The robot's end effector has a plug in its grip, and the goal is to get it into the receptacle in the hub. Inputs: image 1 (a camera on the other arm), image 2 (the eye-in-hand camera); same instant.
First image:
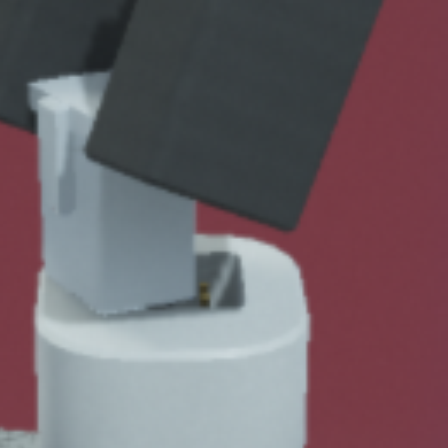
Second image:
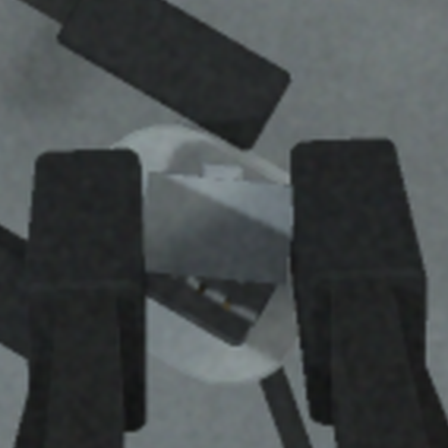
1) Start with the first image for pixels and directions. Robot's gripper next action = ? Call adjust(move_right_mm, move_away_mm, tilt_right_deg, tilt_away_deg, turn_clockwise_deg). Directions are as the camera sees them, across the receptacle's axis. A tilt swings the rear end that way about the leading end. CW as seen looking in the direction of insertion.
adjust(5.6, 2.5, 1, -3, 25)
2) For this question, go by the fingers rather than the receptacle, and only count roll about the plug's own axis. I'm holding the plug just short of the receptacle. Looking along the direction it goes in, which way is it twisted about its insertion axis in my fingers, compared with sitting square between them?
Clockwise
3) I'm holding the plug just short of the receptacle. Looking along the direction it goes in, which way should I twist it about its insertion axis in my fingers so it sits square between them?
Counterclockwise
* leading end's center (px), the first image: [118, 286]
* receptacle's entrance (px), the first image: [187, 279]
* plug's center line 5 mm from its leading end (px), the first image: [116, 227]
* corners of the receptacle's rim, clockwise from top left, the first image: [131, 253], [240, 252], [247, 308], [131, 309]
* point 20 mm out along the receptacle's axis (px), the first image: [188, 37]
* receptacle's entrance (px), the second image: [207, 279]
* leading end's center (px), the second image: [214, 217]
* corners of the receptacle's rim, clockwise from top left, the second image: [175, 206], [286, 271], [239, 351], [129, 286]
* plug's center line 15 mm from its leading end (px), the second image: [217, 228]
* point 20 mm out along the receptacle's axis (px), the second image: [200, 297]
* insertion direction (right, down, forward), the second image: [0.07, -0.05, 1.00]
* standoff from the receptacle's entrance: 0.4 mm
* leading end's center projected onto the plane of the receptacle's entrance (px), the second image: [215, 217]
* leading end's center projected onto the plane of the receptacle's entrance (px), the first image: [118, 291]
